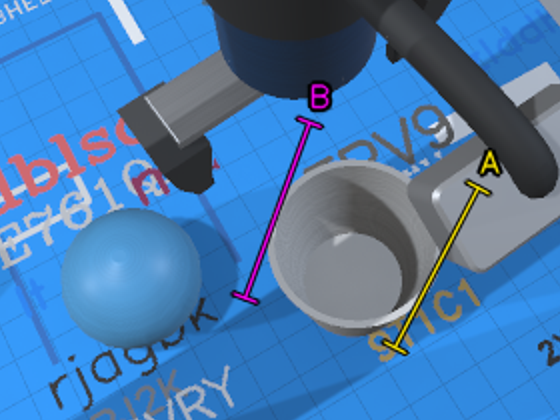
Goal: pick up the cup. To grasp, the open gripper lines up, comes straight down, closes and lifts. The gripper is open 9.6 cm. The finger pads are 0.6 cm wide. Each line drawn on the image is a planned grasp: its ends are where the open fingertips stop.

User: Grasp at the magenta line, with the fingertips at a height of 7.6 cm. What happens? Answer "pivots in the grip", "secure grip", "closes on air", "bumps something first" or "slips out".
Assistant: closes on air
